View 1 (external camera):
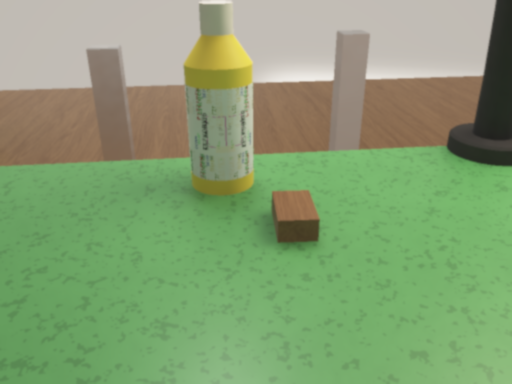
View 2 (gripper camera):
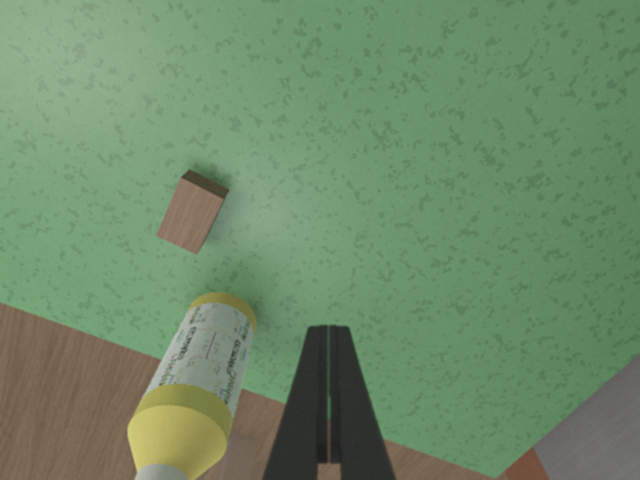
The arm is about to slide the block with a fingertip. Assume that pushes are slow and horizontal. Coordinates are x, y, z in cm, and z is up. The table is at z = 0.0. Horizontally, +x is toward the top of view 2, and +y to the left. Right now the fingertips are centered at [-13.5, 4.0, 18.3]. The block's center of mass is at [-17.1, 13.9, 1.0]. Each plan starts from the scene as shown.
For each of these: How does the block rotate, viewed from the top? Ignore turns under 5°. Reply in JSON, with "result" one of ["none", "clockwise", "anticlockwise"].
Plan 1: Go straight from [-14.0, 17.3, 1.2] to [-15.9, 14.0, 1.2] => {"result": "clockwise"}
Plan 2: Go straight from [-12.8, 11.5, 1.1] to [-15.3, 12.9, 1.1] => {"result": "none"}
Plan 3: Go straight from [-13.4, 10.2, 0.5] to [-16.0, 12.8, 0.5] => {"result": "none"}
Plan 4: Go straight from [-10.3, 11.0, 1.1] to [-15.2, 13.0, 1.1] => {"result": "none"}
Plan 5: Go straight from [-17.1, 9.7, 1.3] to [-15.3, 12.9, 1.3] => {"result": "anticlockwise"}
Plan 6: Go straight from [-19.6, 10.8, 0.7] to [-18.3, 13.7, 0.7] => {"result": "clockwise"}
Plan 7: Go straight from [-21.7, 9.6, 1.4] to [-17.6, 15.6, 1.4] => {"result": "clockwise"}
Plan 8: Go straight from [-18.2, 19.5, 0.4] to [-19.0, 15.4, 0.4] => {"result": "anticlockwise"}
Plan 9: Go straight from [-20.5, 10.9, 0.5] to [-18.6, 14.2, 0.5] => {"result": "clockwise"}
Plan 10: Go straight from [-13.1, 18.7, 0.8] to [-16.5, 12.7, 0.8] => {"result": "clockwise"}
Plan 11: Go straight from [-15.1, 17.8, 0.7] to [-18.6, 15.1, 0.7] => {"result": "anticlockwise"}
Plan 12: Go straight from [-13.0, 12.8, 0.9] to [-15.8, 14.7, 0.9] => {"result": "anticlockwise"}
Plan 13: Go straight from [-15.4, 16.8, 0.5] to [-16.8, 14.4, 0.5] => {"result": "none"}
